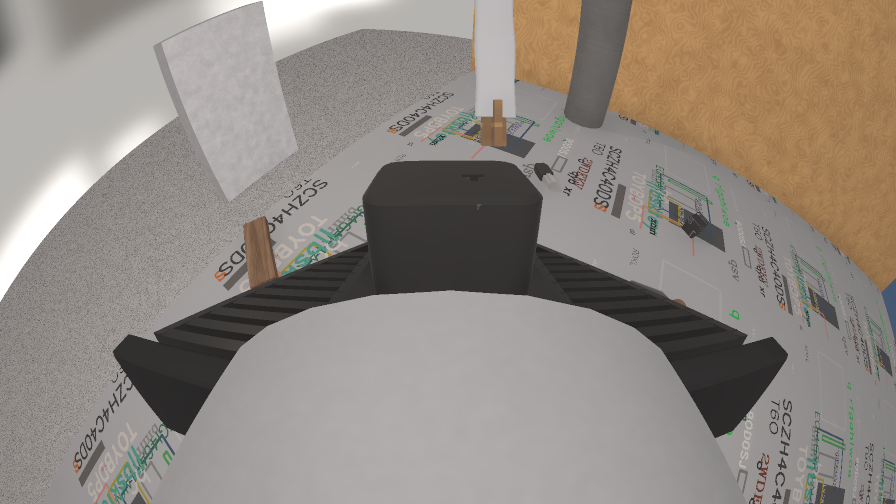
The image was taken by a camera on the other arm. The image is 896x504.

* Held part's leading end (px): [495, 146]
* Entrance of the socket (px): [474, 177]
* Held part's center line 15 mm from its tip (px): [495, 65]
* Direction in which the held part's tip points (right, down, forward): [0.01, 0.94, 0.35]
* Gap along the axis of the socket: 8.6 mm
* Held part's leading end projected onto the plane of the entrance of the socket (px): [493, 190]
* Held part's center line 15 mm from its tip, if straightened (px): [497, 63]
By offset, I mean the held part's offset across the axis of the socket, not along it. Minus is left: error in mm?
3.9 mm
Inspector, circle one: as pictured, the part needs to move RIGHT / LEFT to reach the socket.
Left
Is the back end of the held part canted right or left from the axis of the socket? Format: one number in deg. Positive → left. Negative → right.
1
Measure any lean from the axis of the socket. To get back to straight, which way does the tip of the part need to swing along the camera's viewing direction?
Away from the camera
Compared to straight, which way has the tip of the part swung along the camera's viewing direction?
Toward the camera
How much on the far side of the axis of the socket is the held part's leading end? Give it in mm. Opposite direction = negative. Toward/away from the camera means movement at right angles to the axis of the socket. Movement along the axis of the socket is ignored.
-8.3
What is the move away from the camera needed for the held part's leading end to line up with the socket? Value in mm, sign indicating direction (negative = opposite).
8.3
